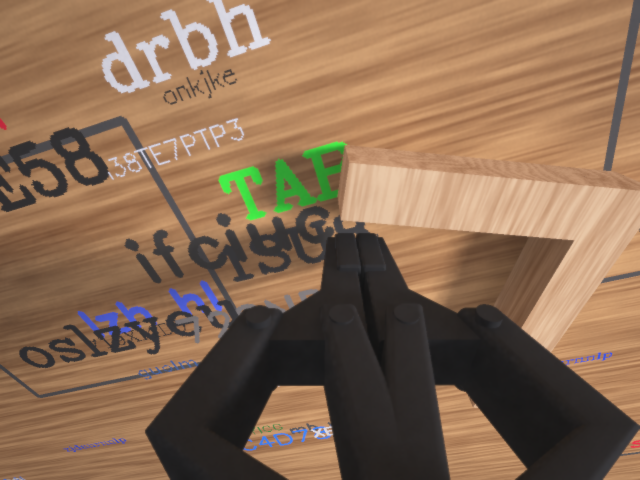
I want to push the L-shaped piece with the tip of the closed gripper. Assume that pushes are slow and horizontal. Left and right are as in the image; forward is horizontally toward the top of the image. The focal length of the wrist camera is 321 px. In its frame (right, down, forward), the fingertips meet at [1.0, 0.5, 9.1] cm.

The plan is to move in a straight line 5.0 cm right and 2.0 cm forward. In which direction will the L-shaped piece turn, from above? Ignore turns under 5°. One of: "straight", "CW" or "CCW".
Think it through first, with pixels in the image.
The push goes from [353, 257] to [558, 190].
In the image, it goes mostly right.
The center of mass is at [507, 267]. Projected to the push's height, it's at [511, 273].
The push's line passes above the center of mass.
Pushing right, above the center of mass, turns it clockwise.
Answer: CW

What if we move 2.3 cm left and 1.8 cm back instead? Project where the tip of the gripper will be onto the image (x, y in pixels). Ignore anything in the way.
[277, 305]

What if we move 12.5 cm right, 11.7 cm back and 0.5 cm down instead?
[594, 446]
